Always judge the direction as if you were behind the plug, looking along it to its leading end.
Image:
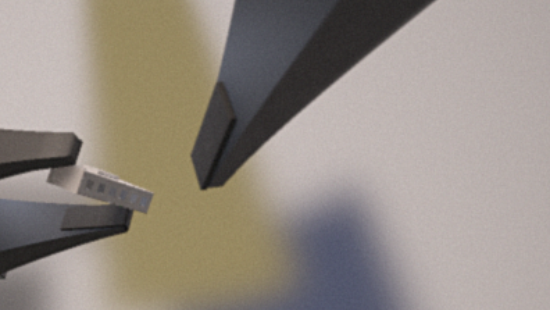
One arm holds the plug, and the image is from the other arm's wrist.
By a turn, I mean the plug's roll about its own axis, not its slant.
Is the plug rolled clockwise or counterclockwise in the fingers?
Clockwise
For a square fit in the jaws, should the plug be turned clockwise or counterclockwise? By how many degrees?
Counterclockwise, 25 degrees
